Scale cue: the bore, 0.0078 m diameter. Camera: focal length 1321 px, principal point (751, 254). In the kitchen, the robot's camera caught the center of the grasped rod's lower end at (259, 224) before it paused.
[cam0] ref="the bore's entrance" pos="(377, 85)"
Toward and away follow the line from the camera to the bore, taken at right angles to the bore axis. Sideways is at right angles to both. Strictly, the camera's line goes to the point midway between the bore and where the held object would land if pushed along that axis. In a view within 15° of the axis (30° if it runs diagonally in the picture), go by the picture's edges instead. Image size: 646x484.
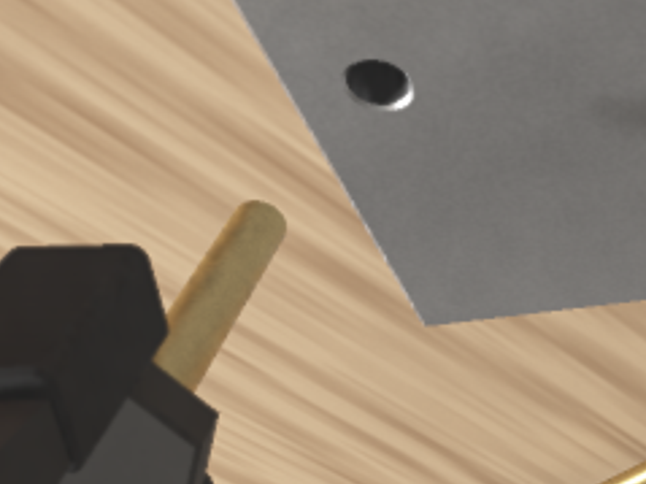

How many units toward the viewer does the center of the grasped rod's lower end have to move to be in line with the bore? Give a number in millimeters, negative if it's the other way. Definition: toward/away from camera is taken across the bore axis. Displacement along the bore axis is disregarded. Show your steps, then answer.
Tip at (259, 224), bore at (377, 85)
Gap along the axis ≈ 21.1 mm
Pushed straight in, it lands at (293, 95)
Its miss has a component of 29.8 px away from the viewer
Scale that way ≈ 5.62 px/mm
Offset = 29.8 / 5.62 = 5.3 mm
So: 5.3
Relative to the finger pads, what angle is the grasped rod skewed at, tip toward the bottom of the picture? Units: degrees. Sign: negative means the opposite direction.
0
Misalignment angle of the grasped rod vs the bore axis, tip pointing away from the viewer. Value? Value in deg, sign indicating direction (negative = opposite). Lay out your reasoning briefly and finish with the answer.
If it were straight, the grasped rod would be seen about 52° from end-on
It's seen about 34° from end-on
Its back end leans 52 - 34 = 18° toward the viewer, so its tip points away from the viewer
So: 18
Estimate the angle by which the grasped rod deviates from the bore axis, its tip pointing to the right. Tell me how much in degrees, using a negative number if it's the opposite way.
8
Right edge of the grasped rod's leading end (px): (286, 232)
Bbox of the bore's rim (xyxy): [345, 62, 409, 108]
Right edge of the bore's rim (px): (408, 93)
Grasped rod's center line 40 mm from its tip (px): (124, 441)
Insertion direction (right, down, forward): [-0.03, -0.77, 0.63]
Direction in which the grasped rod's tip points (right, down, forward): [-0.02, -0.50, 0.86]
